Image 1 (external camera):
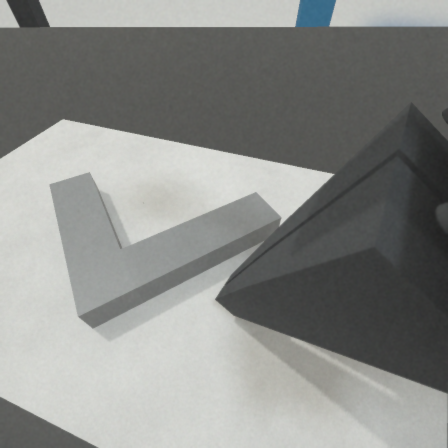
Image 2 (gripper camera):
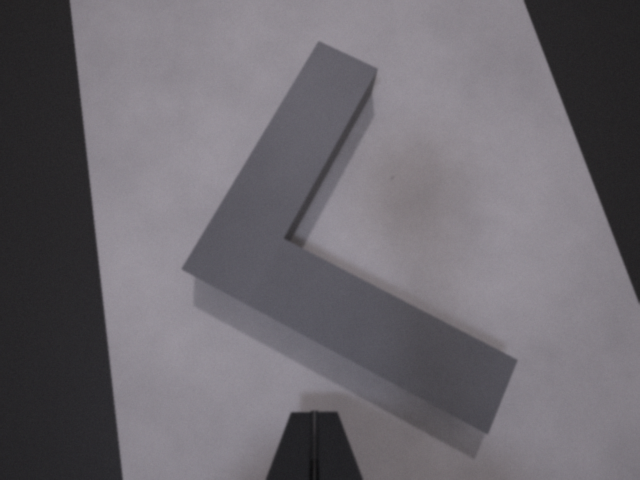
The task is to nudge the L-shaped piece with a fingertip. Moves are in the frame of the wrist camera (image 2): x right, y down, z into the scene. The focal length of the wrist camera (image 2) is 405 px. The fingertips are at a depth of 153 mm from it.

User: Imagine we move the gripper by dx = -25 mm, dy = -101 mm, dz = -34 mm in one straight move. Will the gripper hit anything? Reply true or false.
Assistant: false

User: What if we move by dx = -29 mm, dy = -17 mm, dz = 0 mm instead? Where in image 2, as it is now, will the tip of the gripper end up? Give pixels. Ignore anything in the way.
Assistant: (237, 378)

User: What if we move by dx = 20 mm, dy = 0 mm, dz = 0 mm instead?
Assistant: (367, 423)
